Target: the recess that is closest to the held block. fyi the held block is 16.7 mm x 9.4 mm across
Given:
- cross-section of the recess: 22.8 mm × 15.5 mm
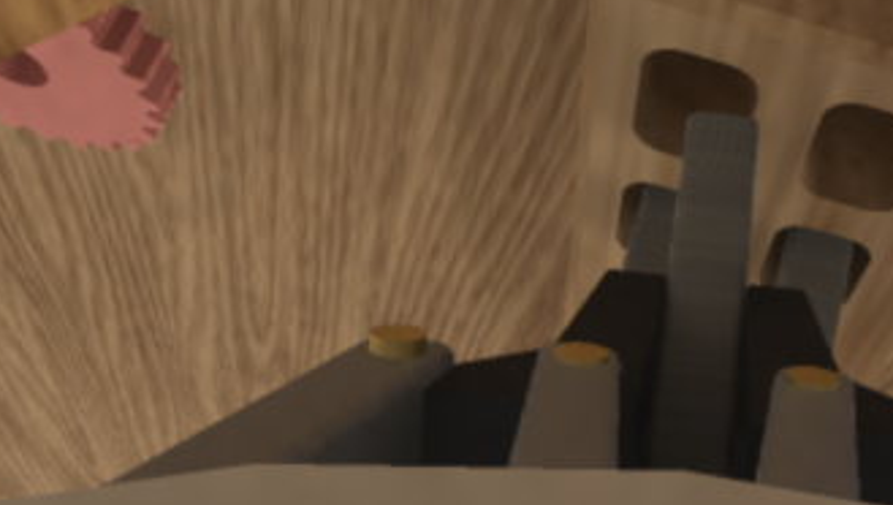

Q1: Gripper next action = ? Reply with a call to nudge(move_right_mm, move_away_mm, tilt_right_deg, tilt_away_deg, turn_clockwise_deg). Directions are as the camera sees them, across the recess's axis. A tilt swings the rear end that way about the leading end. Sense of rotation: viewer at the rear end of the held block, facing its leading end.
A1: nudge(-4.9, -3.5, -6, 9, 6)
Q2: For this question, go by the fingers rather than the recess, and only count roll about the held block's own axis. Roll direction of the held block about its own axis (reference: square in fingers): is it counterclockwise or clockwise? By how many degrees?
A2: 0°
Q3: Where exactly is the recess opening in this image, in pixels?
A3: (693, 111)
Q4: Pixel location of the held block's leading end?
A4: (720, 154)
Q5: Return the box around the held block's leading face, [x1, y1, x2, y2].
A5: [687, 110, 755, 195]
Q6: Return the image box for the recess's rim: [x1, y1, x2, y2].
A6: [632, 48, 759, 166]
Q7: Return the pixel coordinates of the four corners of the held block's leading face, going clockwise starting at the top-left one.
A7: (693, 110), (755, 117), (744, 195), (687, 188)
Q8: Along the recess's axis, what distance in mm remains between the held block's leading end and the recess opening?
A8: 3 mm
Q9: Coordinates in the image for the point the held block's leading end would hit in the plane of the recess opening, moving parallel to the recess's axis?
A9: (724, 137)
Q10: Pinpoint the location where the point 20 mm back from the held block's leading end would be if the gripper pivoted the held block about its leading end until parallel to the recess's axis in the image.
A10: (686, 280)
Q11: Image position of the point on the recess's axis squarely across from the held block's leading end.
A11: (688, 129)
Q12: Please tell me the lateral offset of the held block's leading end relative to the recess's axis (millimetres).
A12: 6
